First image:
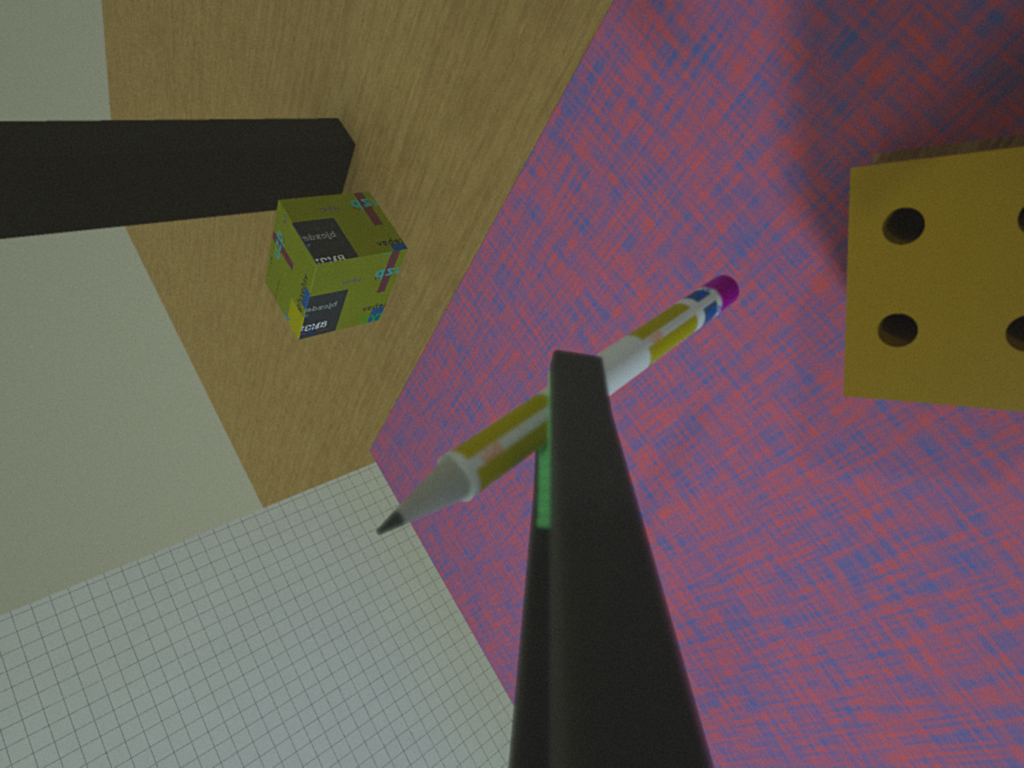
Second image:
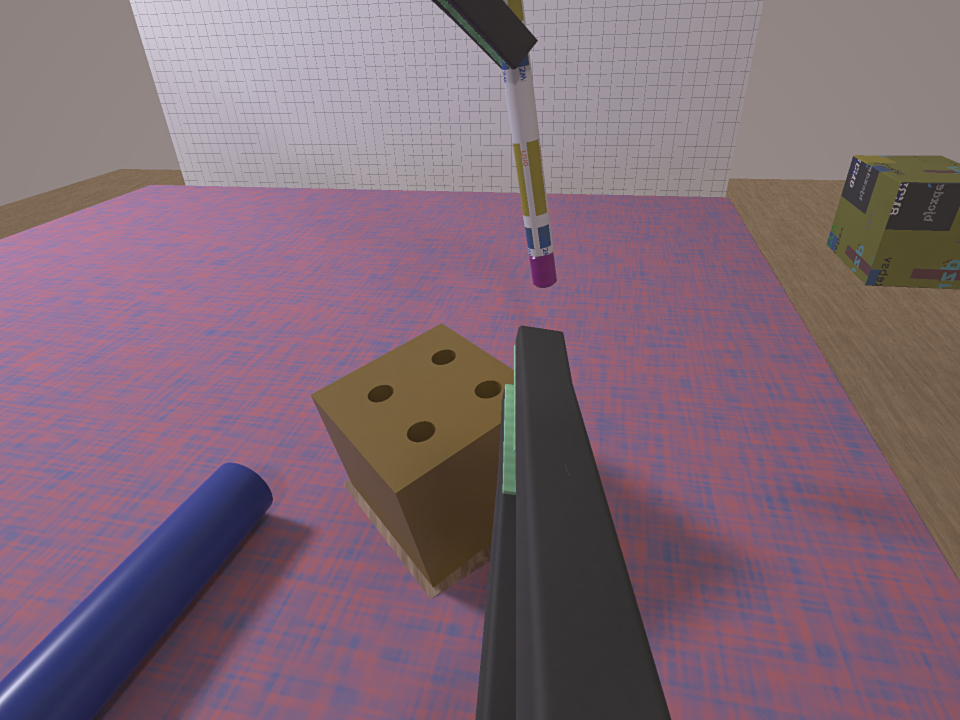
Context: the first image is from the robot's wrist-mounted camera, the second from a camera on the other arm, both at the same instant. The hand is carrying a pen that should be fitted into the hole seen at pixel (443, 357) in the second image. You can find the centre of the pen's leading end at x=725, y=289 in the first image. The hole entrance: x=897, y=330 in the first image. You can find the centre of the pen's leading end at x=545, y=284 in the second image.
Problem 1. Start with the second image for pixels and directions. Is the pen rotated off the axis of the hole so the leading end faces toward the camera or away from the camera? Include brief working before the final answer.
Leading end at x=545, y=284
50 mm back along its center line: x=525, y=137
If it were straight, that would be at x=529, y=141
The difference has a component of 6.7 px away from the camera
At about 1.0 px/mm, that's 6.7 / 1.0 = 6.7 mm
Its rear end leans asin(6.7 / 50) = 8° that way, so its leading end points toward the camera
=> Toward

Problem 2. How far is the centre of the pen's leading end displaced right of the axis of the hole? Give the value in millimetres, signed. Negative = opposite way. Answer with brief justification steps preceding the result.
Leading end at x=545, y=284, hole at x=443, y=357
Gap along the axis ≈ 17.2 mm
Pushed straight in, it lands at x=549, y=324
Its miss has a component of 110.1 px right
Scale that way ≈ 2.7 px/mm
Offset = 110.1 / 2.7 = 40.8 mm
=> 40.8

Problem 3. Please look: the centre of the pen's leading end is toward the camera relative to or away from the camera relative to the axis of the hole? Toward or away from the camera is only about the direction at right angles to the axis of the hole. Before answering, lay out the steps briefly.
The second image: leading end at x=545, y=284, hole at x=443, y=357
The first image: leading end at x=725, y=289, hole at x=897, y=330
Let g be the gap along the axis, d the offset away from the second image's camera, and s the offset to the right in the second image
s ≈ 40.8 mm
In the second image it looks 16.1 mm out along the axis: 0.81 g + 0.58 d - 0.07 s = 16.1
In the first image it looks 8.5 mm out along the axis: 0.26 g + 0.96 d - 0.1 s = 8.5
Solving: g = 17.4 mm, d = 8.4 mm
=> Away
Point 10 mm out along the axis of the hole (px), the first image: x=891, y=339
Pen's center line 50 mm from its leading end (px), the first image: x=631, y=355
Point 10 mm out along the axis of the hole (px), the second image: x=437, y=334
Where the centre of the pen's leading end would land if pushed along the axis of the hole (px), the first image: x=746, y=278

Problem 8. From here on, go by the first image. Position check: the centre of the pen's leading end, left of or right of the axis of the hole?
Left
